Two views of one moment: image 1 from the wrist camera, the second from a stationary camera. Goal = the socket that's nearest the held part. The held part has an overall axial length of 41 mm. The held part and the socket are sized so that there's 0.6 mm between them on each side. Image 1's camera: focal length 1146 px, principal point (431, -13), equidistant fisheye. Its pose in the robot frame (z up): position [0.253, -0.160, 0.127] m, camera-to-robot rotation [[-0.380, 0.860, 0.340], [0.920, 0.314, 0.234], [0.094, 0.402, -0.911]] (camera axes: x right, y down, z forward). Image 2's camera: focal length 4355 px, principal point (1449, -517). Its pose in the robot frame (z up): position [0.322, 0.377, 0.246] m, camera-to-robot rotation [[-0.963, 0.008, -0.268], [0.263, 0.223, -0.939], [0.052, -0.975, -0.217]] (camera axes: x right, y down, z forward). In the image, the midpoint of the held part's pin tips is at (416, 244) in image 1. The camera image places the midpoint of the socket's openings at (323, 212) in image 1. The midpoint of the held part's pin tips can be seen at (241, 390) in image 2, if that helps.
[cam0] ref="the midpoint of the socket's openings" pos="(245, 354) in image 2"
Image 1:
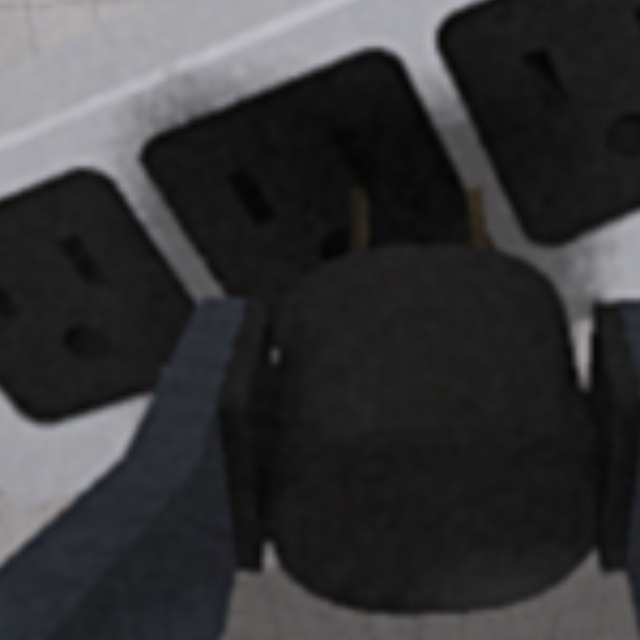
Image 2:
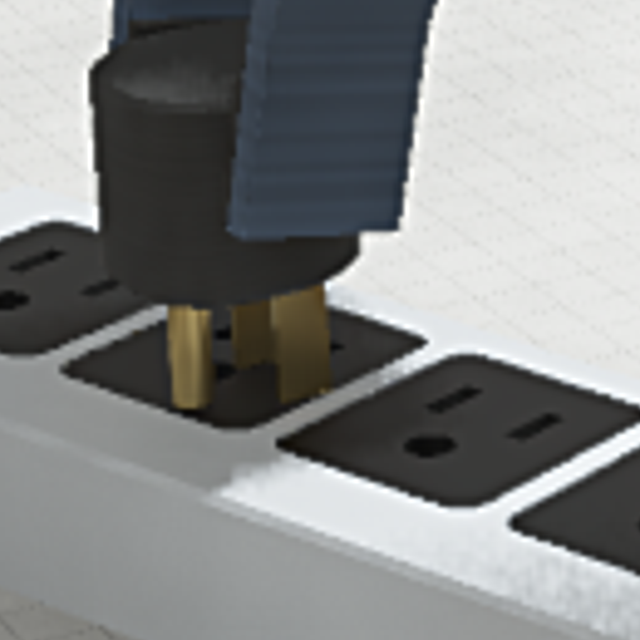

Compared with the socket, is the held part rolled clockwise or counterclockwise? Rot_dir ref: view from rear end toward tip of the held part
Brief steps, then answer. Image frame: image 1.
Across its tip, its midline runs from (354, 246) to (479, 242)
Matched to the socket, that would run from (360, 264) to (474, 224)
So it's rolled about 22° clockwise
So: clockwise
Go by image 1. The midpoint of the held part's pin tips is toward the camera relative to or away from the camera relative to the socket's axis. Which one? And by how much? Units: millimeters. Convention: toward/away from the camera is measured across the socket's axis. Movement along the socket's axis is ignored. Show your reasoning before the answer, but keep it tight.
Image 1: tip at (416, 244), socket at (323, 212)
Image 2: tip at (241, 390), socket at (245, 354)
Let g be the gap along the axis, d the offset away from image 1's camera, and s the offset to the right in image 1
s ≈ 10.2 mm
In image 1 it looks 4.0 mm out along the axis: 0.57 g + 0.82 d - 0.06 s = 4.0
In image 2 it looks -4.2 mm out along the axis: 0.91 g - 0.17 d - 0.37 s = -4.2
Solving: g = 0.5 mm, d = 5.3 mm
So: away, 5.3 mm
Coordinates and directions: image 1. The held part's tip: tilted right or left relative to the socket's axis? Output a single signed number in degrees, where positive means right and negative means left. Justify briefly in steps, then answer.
Tip at (416, 244)
30 mm back along its center line: (430, 441)
If it were straight, that would be at (444, 432)
The difference has a component of 14.4 px left
At about 10.72 px/mm, that's 14.4 / 10.72 = 1.3 mm
Its rear end leans asin(1.3 / 30) = 2° that way, so its tip points right
So: 2
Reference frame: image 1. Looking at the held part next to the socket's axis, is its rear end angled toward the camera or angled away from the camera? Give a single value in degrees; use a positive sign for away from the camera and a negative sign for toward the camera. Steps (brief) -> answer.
If it were straight, the held part would be seen about 37° from end-on
It's seen about 39° from end-on
Its rear end leans 39 - 37 = 2° away from the camera, so its tip points toward the camera
So: 2
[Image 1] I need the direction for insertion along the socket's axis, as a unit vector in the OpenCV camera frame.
[-0.09, -0.40, 0.91]
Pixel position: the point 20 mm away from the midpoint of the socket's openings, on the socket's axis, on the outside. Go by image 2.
(244, 200)
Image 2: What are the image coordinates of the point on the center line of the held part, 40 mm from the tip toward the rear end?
(220, 70)
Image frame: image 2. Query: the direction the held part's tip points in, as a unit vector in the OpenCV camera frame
[0.01, 0.98, 0.21]
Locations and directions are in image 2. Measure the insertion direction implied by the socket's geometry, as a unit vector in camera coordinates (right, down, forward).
[-0.05, 0.97, 0.22]
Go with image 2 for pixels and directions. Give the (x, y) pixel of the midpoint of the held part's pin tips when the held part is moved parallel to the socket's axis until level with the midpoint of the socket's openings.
(241, 394)
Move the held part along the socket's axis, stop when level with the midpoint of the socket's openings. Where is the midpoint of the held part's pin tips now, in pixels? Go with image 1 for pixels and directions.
(416, 242)
